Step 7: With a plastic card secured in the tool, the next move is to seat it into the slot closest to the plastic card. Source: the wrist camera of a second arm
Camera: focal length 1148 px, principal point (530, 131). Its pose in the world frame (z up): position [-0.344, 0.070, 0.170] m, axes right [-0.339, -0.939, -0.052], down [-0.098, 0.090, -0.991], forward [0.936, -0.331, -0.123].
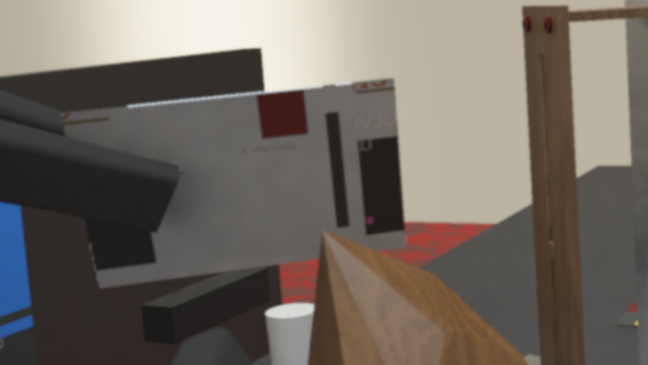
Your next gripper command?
Tilt the plastic card's back end 8.0° toward the viewer, pivoting on its tip. Roll it 20.0° anticlockwise, as seen from its back end. Move the plastic card 1.3 mm away from the viewer. Then slide it straight in.
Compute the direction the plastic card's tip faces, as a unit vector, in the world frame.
[-0.13, -0.99, 0.04]
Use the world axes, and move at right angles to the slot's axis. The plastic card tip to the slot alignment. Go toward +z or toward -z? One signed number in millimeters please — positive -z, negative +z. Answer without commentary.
0.0
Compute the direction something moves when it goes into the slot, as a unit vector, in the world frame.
[0.00, -1.00, 0.00]
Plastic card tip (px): (400, 165)
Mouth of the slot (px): (545, 150)
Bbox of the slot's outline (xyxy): [539, 55, 552, 243]
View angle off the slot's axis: 70.0°
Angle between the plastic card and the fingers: 29.1°
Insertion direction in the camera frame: [0.94, -0.09, 0.33]
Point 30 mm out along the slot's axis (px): (448, 160)
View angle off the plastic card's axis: 85.2°
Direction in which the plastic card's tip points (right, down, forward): [0.97, -0.11, 0.20]
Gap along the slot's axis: 44.5 mm
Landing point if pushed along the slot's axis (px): (547, 150)
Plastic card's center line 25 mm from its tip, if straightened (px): (311, 174)
